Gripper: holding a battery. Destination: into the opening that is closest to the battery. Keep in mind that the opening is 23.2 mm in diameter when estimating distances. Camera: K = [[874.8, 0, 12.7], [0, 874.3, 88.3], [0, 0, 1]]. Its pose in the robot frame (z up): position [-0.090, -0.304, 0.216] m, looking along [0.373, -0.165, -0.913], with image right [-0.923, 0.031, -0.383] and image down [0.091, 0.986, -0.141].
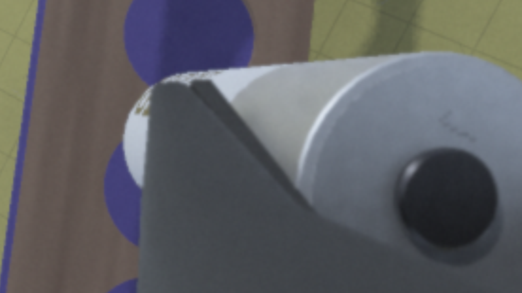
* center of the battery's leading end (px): (192,142)
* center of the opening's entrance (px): (172,187)
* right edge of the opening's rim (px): (240,187)
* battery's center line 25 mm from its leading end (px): (243,153)
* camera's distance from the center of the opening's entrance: 15.2 cm
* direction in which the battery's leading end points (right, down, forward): [-0.05, 0.00, 1.00]
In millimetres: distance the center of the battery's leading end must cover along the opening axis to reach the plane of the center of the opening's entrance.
Can't tell exactly when looking along the axis: about 8 to 25 mm. A look from the side would help.
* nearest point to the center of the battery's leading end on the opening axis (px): (191,189)
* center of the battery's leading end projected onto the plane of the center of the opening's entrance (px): (173,145)
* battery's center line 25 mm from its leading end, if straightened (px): (231,134)
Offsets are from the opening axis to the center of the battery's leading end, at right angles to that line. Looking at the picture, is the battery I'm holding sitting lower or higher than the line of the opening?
higher
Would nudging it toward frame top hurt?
Yes
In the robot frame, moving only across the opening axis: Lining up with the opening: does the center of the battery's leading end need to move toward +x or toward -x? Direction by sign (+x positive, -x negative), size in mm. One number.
0.6
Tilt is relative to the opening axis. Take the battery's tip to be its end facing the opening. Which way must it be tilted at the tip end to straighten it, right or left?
right
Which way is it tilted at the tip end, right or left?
left
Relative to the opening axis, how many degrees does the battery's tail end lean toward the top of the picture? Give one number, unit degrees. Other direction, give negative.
-5
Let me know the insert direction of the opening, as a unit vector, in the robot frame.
[0.37, -0.07, -0.93]
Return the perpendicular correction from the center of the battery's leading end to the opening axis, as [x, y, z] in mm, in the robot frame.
[0.6, 7.1, -0.3]
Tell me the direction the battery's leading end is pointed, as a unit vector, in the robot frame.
[0.42, -0.16, -0.89]
